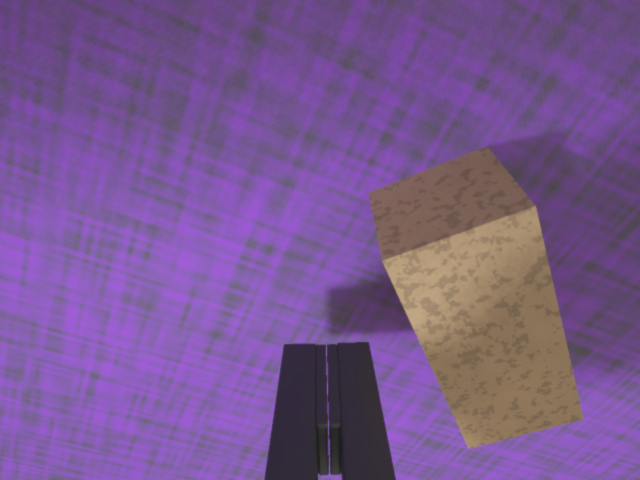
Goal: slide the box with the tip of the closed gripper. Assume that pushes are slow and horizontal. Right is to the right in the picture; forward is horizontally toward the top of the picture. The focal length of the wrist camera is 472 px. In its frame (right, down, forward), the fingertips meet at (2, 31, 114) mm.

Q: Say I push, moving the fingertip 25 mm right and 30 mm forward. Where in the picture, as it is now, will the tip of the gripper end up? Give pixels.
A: (448, 266)

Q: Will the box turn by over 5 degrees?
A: Yes
